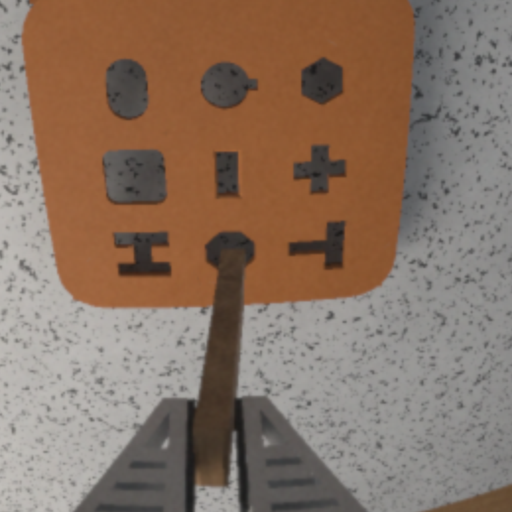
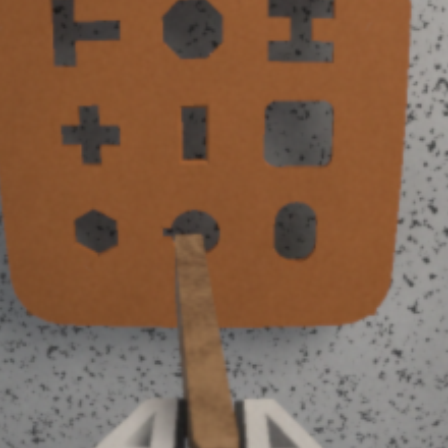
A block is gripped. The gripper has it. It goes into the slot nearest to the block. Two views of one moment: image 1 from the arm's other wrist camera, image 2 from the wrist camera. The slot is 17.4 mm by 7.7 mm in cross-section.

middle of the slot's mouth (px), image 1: (228, 174)
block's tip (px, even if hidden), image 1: (233, 274)
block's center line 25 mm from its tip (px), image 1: (226, 336)
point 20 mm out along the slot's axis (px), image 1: (230, 201)
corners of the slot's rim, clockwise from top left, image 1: (216, 153), (238, 152), (239, 195), (218, 196)
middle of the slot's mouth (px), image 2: (193, 135)
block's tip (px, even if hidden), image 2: (187, 265)
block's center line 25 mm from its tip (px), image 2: (196, 333)
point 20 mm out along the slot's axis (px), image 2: (191, 150)
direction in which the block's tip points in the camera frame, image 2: [-0.09, -0.35, 0.93]
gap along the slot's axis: 75.5 mm
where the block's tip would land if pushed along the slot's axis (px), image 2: (198, 166)
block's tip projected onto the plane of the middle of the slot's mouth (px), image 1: (223, 148)

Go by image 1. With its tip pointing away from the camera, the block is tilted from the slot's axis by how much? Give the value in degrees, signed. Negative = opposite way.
4

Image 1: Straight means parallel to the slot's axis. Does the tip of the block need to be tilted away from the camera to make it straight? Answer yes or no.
no

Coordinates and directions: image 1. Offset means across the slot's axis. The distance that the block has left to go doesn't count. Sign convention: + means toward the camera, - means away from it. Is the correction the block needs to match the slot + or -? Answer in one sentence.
The correction is -.

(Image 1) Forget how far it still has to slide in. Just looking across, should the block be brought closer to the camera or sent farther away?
farther away

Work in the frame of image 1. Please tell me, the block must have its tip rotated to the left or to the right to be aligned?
To the left.

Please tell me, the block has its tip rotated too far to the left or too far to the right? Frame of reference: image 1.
Too far to the right.
